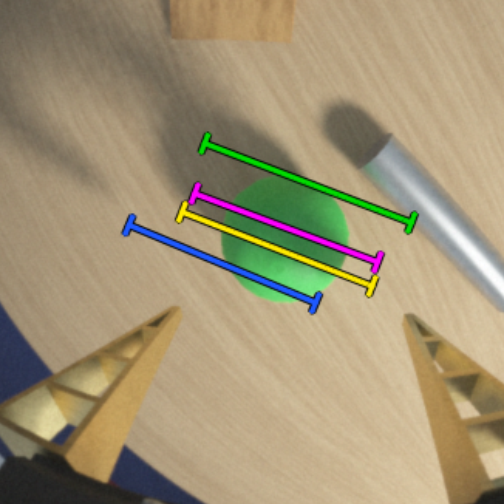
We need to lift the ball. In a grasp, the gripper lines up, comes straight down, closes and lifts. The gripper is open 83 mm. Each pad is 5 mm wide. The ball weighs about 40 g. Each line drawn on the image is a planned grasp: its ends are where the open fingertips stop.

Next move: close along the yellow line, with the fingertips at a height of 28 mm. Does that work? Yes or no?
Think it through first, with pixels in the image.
Open fingertips: (182, 212) and (372, 286)
Way in: clear.
The fingers overlap it by 23 mm from their tips.
Width at the pads: 49 mm
Once gripped, the pads press on it about 10° from head-on.
Weight: about 40 g
Center of mass: (284, 238), 5 mm horizontally from the middle of where it's gripped
The pads can hold that.
Answer: Yes
